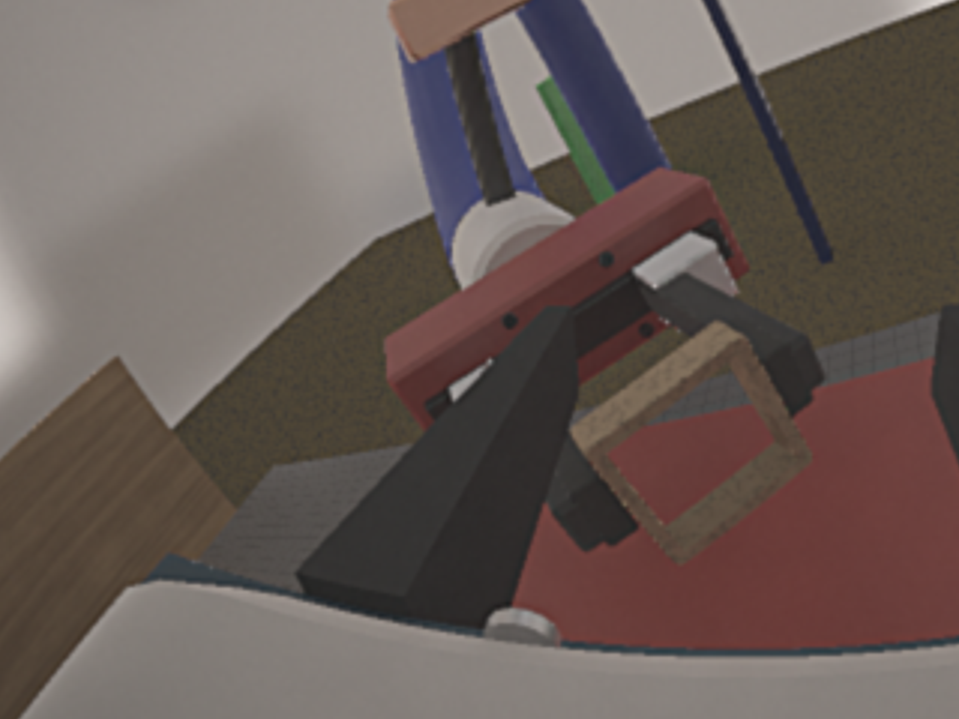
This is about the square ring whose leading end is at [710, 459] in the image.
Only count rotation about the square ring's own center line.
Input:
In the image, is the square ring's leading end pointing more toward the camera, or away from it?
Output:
Toward

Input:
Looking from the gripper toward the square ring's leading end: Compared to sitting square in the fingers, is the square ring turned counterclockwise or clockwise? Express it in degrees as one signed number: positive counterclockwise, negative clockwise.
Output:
-2

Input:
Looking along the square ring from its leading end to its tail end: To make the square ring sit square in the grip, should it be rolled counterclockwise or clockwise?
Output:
Clockwise
